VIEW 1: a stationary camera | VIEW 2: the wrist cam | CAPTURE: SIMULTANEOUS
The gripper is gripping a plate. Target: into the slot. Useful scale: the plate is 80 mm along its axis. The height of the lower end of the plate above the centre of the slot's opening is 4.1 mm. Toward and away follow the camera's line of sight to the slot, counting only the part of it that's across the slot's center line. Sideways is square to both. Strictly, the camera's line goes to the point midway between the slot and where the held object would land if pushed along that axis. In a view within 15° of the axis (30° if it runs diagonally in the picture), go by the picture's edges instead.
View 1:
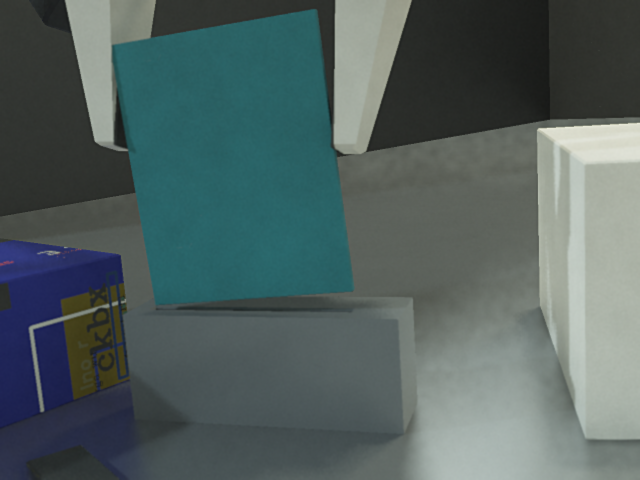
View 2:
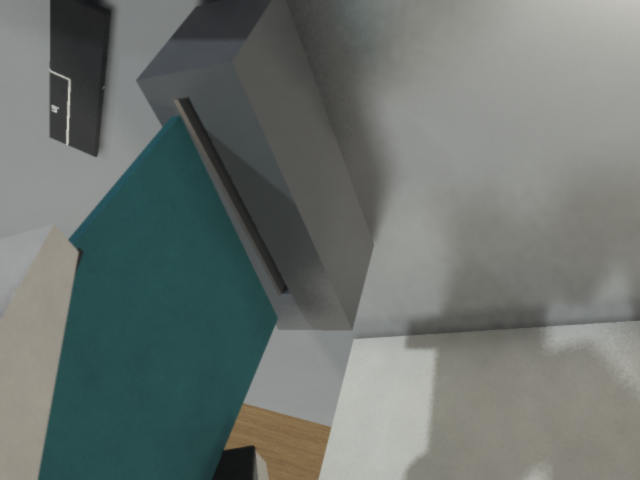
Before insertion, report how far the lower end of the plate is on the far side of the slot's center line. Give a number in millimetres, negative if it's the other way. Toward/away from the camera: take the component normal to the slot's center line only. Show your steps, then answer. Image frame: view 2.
View 2: leading end at [231, 229], slot at [240, 211]
View 1: leading end at [251, 297], slot at [249, 309]
Let g be the gap along the axis, d the offset away from view 2's camera, and s the offset to the right in view 2
s ≈ -0.2 mm
In view 2 it looks 5.0 mm out along the axis: 0.75 g + 0.66 d = 5.0
In view 1 it looks 3.2 mm out along the axis: 0.97 g - 0.23 d + 0.11 s = 3.2
Solving: g = 4.0 mm, d = 3.0 mm
Answer: 3.0
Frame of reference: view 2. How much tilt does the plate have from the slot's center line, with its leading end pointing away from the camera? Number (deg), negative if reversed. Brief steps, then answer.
If it were straight, the plate would be seen about 50° from end-on
It's seen about 47° from end-on
Its back end leans 50 - 47 = 3° closer to the camera, so its leading end points farther from the camera
Answer: 3
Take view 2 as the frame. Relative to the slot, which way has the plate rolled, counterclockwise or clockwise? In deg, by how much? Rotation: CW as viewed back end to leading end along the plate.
0°
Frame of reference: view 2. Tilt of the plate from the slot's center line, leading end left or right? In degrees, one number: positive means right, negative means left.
3
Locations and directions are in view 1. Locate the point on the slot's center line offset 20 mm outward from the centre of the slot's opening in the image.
[243, 244]
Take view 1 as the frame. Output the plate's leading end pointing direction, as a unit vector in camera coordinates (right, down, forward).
[0.14, 0.98, 0.17]
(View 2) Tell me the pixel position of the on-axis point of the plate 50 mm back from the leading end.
[135, 399]
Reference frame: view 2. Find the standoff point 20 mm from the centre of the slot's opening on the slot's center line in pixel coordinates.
[211, 271]
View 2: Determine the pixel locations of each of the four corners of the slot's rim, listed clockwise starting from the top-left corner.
[176, 101], [187, 99], [290, 295], [281, 295]
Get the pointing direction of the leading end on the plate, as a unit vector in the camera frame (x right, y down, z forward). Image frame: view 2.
[0.27, -0.65, 0.71]
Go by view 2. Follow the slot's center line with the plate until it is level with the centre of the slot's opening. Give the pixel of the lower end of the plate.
[236, 217]
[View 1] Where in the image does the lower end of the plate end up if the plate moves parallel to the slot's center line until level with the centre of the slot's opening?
[252, 311]
